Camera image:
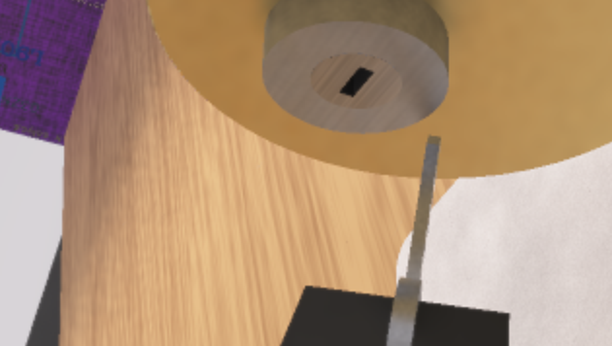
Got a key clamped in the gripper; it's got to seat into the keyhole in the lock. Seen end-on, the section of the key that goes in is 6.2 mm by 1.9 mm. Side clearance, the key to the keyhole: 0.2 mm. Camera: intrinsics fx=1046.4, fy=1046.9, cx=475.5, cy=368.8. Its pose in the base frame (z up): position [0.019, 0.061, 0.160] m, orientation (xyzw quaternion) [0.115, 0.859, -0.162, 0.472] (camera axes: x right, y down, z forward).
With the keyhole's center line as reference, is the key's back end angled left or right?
Left
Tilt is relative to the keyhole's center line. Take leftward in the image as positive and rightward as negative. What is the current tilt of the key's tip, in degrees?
-7°
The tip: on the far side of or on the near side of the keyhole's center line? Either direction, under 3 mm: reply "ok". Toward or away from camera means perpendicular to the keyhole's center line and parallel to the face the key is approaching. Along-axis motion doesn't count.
Far side
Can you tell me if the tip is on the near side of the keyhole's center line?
No
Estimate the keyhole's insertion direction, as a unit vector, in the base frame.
[-0.05, -1.00, 0.00]
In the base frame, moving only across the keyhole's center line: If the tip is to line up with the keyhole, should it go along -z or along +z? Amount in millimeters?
+z, 15 mm
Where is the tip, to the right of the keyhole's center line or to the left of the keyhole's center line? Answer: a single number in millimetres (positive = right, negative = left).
11
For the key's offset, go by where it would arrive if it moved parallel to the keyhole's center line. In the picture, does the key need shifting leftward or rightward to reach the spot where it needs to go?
It needs shifting leftward.
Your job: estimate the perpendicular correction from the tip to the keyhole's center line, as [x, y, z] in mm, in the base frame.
[-5.0, 0.3, 14.9]
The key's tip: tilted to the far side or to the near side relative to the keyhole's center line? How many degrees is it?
Far side, 4°
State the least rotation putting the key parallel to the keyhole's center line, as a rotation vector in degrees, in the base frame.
[-8, 0, 0]
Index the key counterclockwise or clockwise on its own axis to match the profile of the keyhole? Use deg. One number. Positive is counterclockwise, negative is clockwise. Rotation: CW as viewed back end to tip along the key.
-27
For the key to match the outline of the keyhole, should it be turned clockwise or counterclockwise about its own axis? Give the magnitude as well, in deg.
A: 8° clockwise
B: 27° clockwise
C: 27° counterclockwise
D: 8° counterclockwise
B
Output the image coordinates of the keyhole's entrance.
(356, 82)
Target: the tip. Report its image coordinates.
(434, 140)
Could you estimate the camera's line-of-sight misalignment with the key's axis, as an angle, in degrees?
54°
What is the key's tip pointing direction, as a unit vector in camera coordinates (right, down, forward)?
[0.11, -0.90, 0.41]
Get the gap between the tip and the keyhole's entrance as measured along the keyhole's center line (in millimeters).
1 mm
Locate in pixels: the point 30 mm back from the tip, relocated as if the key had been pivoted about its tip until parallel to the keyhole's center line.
(435, 332)
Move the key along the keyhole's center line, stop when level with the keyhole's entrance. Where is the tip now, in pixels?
(434, 131)
